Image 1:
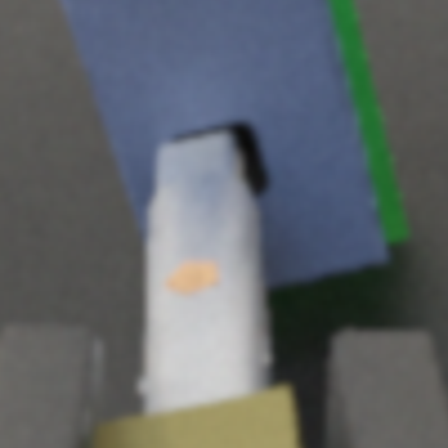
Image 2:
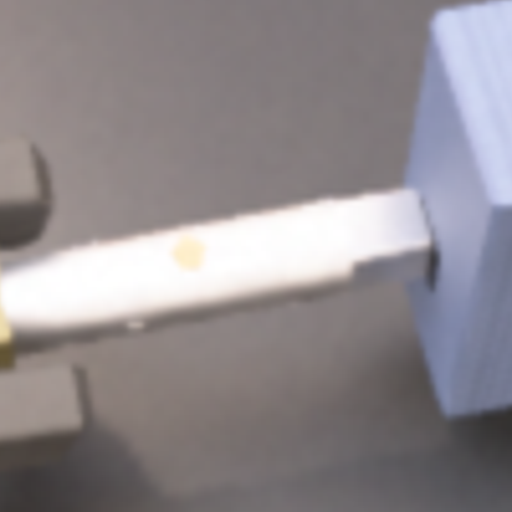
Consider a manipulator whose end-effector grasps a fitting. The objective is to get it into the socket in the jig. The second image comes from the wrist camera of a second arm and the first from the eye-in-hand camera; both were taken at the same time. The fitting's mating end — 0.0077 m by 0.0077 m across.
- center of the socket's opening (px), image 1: [220, 166]
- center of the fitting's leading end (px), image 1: [202, 170]
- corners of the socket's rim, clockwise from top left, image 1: [165, 138], [252, 117], [273, 192], [189, 213]
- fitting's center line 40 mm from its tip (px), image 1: [210, 420]
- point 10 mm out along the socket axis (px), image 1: [222, 218]
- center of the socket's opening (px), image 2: [426, 245]
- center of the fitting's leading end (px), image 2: [421, 231]
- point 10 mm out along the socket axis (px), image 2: [339, 261]
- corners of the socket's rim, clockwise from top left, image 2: [420, 190], [441, 257], [432, 298], [412, 233]
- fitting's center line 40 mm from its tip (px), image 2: [69, 298]
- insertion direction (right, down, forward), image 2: [0.98, -0.19, 0.08]
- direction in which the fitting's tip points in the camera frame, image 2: [0.98, -0.19, 0.08]
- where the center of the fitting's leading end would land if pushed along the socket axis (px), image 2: [422, 231]
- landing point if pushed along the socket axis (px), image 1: [202, 169]

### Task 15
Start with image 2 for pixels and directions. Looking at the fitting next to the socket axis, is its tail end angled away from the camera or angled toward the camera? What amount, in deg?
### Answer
0°

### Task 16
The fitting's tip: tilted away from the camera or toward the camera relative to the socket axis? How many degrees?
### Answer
0°

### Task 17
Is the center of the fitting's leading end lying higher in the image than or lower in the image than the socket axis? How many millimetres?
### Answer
higher, 1.6 mm

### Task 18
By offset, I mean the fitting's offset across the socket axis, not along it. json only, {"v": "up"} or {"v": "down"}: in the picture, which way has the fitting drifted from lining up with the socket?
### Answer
{"v": "up"}

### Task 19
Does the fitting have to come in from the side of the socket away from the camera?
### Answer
Yes

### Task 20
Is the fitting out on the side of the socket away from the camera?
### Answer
Yes
